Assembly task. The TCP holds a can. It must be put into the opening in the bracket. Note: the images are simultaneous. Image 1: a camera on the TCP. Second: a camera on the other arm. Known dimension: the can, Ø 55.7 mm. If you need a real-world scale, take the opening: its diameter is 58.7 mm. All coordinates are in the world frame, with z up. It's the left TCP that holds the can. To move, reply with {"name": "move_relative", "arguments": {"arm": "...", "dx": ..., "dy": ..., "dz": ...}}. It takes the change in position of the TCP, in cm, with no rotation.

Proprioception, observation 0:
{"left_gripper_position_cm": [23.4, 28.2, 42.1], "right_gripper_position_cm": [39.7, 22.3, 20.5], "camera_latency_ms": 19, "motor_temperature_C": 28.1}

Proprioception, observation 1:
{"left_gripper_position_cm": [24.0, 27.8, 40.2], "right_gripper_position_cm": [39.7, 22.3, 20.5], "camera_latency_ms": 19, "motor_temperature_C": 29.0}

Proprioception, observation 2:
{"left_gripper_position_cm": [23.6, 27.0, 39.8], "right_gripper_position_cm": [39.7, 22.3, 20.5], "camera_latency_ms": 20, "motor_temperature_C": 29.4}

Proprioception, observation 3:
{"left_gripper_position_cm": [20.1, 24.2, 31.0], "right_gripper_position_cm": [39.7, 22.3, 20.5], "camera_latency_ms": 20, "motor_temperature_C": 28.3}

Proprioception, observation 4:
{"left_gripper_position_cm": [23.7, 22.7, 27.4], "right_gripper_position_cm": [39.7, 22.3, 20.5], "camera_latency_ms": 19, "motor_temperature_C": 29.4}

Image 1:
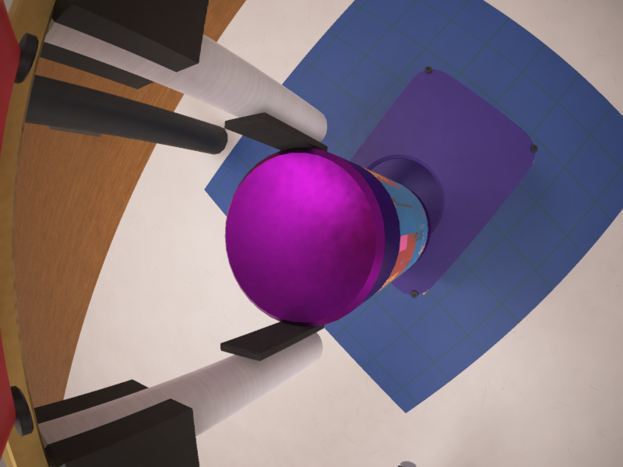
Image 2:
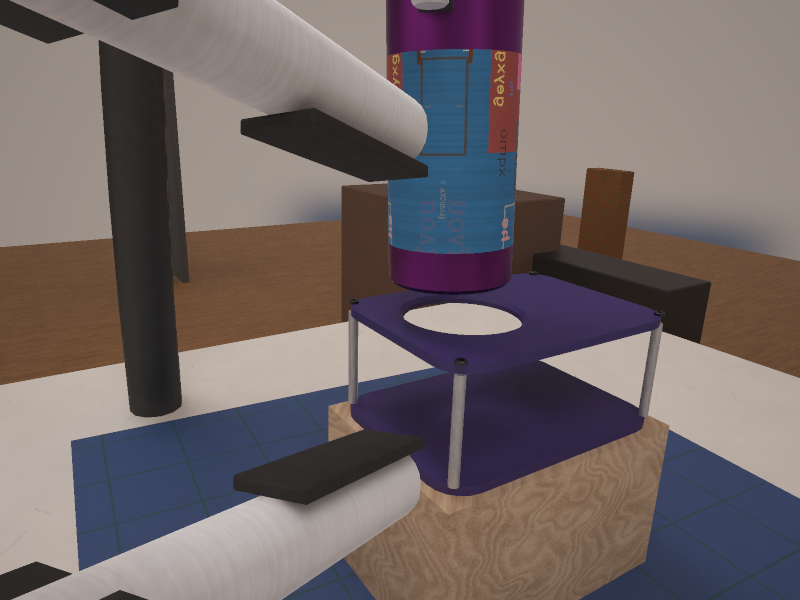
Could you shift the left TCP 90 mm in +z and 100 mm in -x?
{"name": "move_relative", "arguments": {"arm": "left", "dx": -10.0, "dy": 0.0, "dz": 9.0}}
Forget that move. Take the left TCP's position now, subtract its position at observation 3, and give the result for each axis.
[3.6, -1.5, -3.6]
